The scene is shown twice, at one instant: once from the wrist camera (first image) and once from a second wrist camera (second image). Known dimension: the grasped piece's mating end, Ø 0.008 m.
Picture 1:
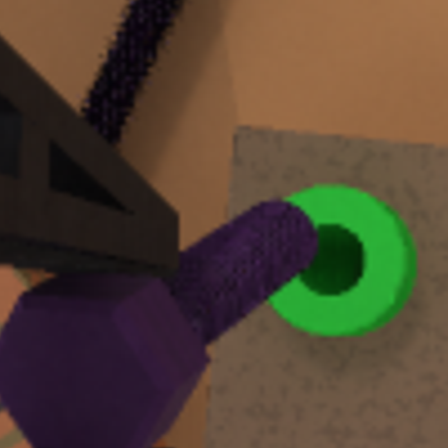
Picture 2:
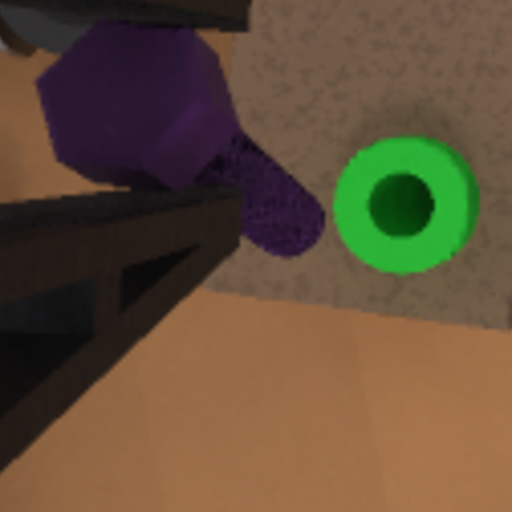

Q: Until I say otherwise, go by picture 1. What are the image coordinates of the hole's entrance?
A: (329, 260)
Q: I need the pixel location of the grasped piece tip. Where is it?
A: (281, 236)
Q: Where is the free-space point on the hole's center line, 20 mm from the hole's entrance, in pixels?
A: (272, 245)
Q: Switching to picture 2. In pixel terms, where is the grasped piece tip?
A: (290, 224)
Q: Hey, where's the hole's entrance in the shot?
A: (401, 205)
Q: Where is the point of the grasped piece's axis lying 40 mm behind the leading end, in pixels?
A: (136, 101)
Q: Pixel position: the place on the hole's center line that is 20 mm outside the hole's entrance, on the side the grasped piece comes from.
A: (351, 217)
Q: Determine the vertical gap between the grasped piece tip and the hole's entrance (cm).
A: 2.9 cm
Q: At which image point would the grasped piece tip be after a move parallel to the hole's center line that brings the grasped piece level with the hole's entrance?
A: (372, 205)
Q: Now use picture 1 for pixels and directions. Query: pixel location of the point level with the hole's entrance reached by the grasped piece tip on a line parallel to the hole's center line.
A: (361, 259)
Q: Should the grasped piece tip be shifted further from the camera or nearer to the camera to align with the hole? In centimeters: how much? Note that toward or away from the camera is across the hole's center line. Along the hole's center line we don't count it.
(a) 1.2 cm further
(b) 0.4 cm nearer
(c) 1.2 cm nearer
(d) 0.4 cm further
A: d
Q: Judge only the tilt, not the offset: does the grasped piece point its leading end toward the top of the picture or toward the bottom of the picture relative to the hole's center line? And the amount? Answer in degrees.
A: Up, 19 degrees
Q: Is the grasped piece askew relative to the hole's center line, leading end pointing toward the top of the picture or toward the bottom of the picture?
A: Up
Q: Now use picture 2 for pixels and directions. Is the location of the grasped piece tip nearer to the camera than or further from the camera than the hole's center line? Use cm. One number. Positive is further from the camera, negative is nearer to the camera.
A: 0.4
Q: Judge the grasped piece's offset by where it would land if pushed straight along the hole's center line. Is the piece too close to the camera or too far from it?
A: Too far
